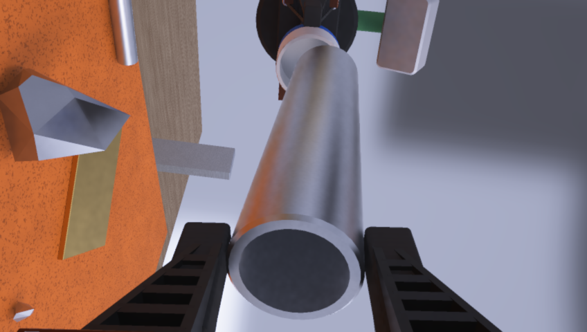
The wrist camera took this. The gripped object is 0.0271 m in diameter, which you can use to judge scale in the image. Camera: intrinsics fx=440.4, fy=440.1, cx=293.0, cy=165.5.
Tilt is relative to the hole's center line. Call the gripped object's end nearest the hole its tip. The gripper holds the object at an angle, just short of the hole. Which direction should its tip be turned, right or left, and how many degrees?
Left, 6 degrees

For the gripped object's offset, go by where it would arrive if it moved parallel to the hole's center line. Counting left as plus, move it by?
6.5 mm

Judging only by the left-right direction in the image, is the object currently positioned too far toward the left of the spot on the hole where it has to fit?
No

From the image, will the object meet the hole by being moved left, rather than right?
Yes

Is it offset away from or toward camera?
Toward

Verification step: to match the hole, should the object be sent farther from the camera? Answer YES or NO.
YES
